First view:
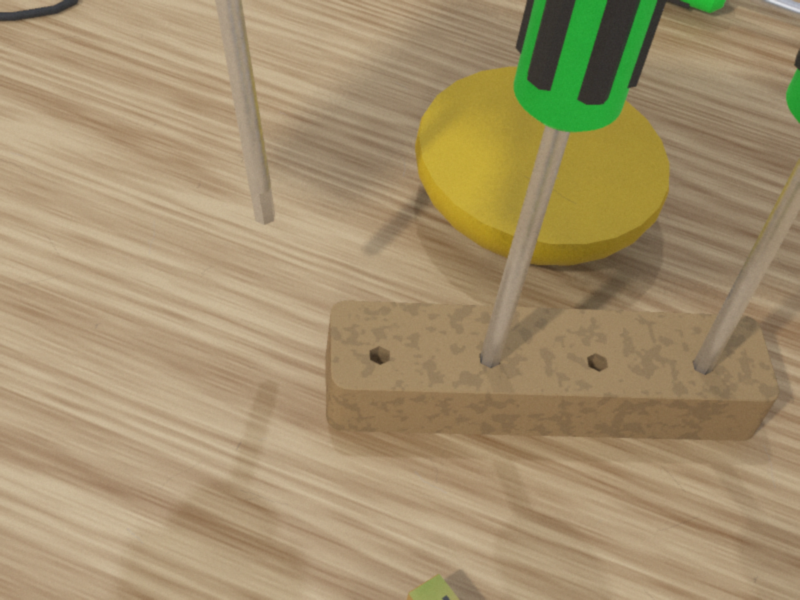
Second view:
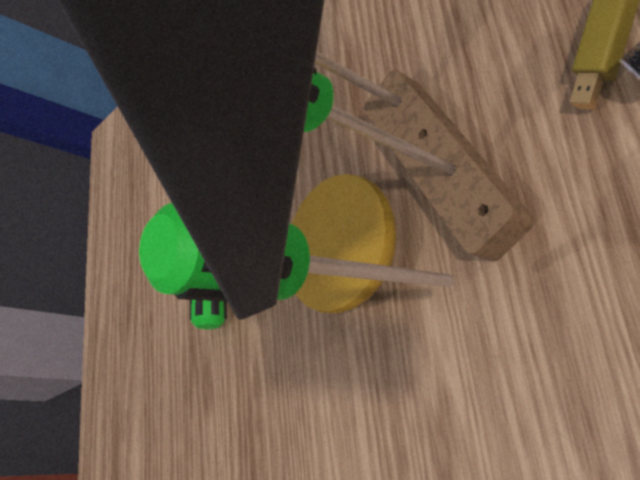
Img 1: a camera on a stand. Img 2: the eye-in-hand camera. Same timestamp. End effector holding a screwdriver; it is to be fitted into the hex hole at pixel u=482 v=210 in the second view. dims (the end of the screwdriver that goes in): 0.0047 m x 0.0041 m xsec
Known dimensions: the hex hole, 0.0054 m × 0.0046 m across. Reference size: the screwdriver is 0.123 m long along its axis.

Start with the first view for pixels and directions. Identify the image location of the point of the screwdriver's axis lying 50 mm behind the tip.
(234, 34)

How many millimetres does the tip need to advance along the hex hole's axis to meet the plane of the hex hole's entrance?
24.4 mm

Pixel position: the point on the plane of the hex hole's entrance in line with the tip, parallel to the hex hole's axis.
(262, 289)

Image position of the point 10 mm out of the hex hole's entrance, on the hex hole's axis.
(384, 328)

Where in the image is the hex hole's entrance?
(379, 355)

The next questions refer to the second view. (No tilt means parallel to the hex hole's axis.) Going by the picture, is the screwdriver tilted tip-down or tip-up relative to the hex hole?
tip-up

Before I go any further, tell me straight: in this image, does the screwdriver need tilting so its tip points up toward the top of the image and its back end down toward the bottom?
No

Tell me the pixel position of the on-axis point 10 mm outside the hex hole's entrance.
(468, 204)

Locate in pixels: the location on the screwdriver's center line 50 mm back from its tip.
(364, 270)

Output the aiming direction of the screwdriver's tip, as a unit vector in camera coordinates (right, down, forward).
[0.65, 0.11, 0.75]

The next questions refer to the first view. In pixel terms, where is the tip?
(265, 217)

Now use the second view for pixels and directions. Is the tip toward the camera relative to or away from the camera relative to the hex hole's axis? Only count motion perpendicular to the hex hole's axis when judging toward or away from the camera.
Toward

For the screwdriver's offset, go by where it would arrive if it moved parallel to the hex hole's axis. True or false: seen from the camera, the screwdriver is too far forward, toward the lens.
True

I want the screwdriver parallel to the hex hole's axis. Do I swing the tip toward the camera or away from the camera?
Toward

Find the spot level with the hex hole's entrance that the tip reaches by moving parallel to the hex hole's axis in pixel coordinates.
(487, 291)

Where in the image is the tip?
(449, 280)

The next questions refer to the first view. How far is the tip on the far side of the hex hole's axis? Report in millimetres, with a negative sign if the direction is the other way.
+15.7

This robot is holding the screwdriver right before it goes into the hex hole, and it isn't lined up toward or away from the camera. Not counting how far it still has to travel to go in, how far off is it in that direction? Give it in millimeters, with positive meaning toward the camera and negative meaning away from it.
-15.7 mm

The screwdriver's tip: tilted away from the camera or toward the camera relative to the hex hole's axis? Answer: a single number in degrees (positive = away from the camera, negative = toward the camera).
+1
